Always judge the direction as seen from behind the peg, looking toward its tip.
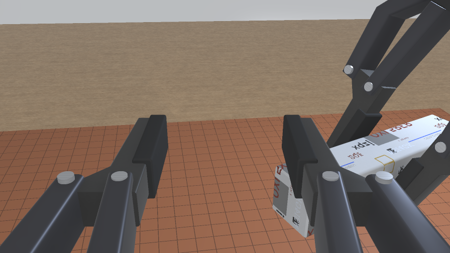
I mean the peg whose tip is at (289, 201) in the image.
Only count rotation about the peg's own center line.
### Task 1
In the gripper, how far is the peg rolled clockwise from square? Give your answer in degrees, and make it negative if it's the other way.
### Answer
17

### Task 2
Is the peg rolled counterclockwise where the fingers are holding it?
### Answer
no
